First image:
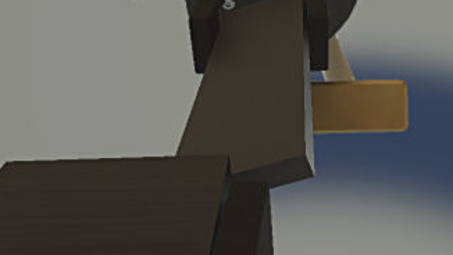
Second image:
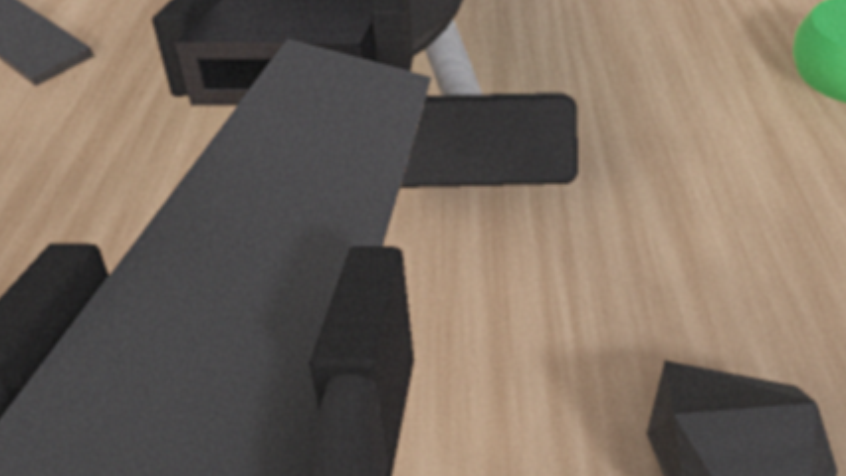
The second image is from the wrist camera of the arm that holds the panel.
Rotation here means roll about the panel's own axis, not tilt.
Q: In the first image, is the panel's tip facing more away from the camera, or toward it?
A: toward
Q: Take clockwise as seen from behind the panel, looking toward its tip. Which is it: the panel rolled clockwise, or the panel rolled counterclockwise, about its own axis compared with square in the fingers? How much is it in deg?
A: 17° clockwise
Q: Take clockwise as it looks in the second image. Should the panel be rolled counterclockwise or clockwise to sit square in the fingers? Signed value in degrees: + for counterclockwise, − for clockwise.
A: +17
